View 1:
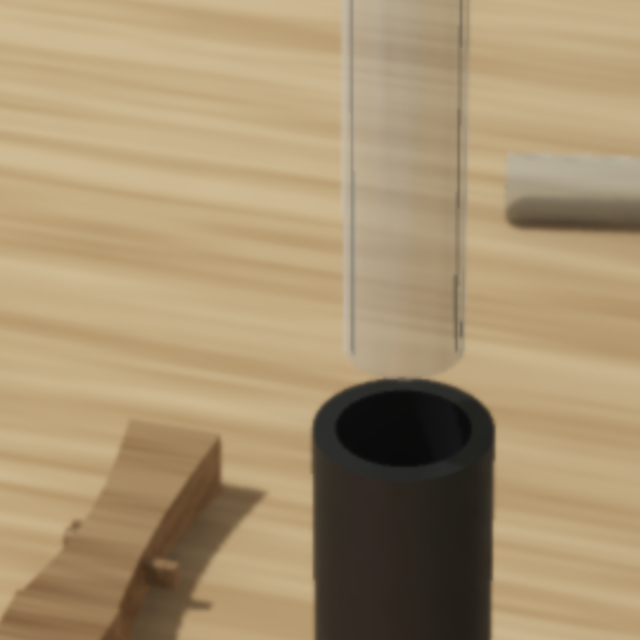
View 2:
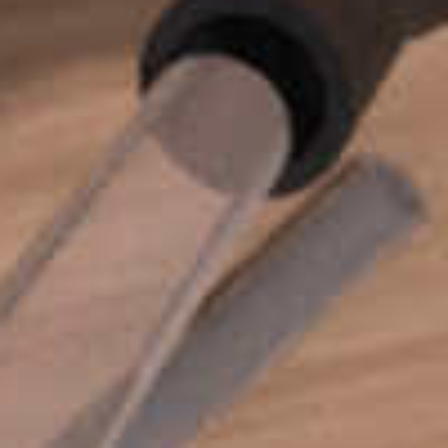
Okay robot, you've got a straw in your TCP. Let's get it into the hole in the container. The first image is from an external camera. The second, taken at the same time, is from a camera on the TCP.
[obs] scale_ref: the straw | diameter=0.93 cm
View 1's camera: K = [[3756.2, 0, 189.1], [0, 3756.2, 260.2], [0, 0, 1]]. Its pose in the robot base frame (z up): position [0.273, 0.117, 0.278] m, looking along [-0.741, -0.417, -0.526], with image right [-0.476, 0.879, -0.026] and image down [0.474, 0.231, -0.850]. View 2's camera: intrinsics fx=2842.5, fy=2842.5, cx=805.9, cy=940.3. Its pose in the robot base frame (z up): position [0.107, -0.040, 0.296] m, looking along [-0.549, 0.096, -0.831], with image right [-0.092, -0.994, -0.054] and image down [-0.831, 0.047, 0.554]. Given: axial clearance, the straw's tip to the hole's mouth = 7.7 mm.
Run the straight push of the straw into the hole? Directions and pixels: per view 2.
Yes. It's lined up and straight, so slide it straight in.
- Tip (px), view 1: [404, 347]
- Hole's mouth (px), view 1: [403, 428]
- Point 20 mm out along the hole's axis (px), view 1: [404, 208]
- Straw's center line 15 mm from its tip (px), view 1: [405, 178]
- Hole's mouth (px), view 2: [246, 94]
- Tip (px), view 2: [217, 128]
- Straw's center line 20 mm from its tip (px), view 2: [140, 240]
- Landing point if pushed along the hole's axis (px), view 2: [243, 91]
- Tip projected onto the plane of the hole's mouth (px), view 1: [403, 429]
